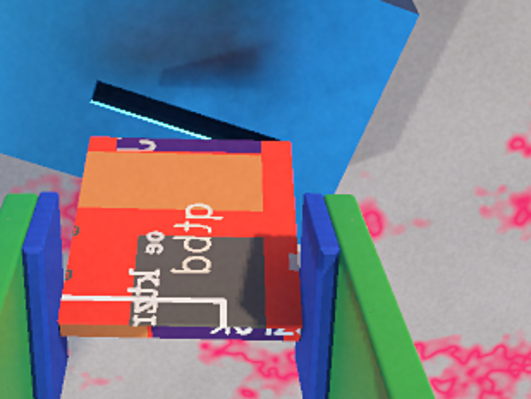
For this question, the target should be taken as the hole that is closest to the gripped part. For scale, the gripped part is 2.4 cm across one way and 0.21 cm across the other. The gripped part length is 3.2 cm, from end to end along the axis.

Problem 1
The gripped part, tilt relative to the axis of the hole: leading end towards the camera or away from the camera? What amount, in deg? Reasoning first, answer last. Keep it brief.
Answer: Leading end at (190, 145)
30 mm back along its center line: (180, 318)
If it were straight, that would be at (187, 284)
The difference has a component of 36.2 px away from the camera
At about 8.33 px/mm, that's 36.2 / 8.33 = 4.3 mm
Its back end leans asin(4.3 / 30) = 8° that way, so its leading end points towards the camera
So: Towards, 8°

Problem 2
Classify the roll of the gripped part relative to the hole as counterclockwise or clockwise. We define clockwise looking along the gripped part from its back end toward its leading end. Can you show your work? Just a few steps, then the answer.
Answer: Across its leading end, its midline runs from (90, 143) to (290, 147)
Matched to the hole, that would run from (94, 116) to (283, 173)
So it's rolled about 19° counterclockwise
So: Counterclockwise

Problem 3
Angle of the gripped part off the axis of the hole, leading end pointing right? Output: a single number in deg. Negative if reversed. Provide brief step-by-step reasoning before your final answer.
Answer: Leading end at (190, 145)
30 mm back along its center line: (180, 318)
If it were straight, that would be at (187, 284)
The difference has a component of 5.0 px left
At about 10.15 px/mm, that's 5.0 / 10.15 = 0.5 mm
Its back end leans asin(0.5 / 30) = 1° that way, so its leading end points right
So: 1

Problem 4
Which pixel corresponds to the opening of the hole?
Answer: (186, 121)

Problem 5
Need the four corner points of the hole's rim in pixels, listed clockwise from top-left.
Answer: (97, 81), (279, 140), (271, 159), (91, 101)

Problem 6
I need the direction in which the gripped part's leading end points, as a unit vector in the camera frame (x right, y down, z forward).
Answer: [0.00, -0.69, 0.72]

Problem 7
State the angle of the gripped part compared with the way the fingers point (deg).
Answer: 16°

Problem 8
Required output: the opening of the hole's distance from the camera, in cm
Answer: 13.9 cm

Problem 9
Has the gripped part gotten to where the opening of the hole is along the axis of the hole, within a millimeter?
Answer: No

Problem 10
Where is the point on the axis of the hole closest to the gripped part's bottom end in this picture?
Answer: (185, 160)

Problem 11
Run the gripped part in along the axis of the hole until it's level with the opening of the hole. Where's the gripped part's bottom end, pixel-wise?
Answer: (191, 107)
